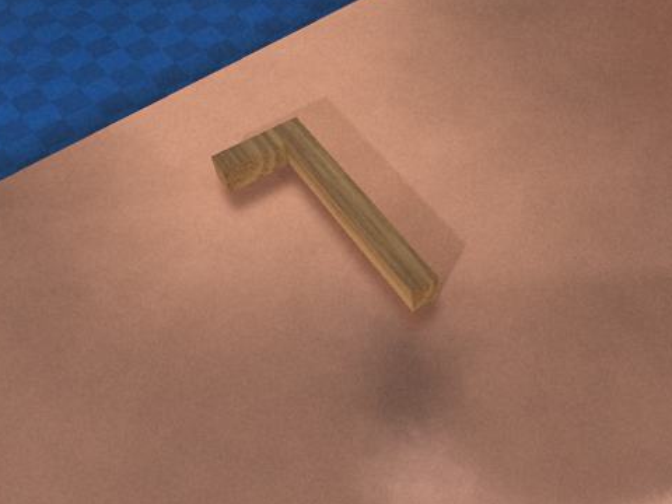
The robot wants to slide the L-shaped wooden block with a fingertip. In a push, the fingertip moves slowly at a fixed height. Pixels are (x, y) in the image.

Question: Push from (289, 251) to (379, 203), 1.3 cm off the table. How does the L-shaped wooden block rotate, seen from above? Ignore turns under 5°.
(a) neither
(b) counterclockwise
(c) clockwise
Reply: b
